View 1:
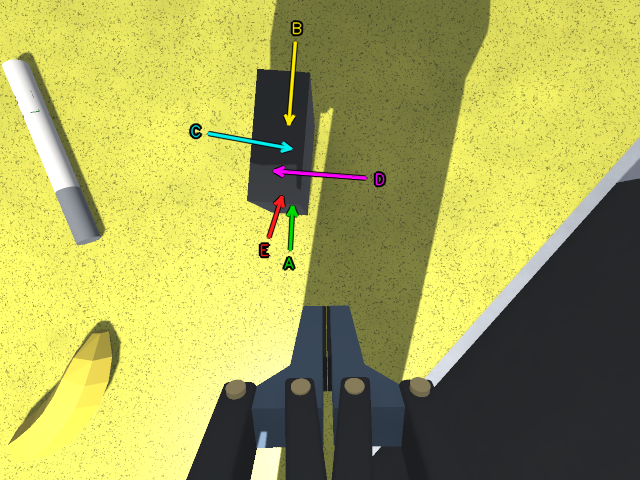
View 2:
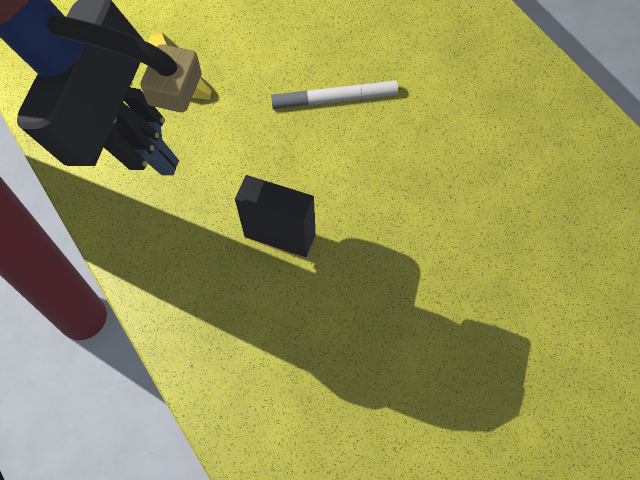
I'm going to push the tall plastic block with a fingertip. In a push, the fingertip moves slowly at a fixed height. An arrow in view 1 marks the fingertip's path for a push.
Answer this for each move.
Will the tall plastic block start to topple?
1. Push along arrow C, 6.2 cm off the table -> Yes
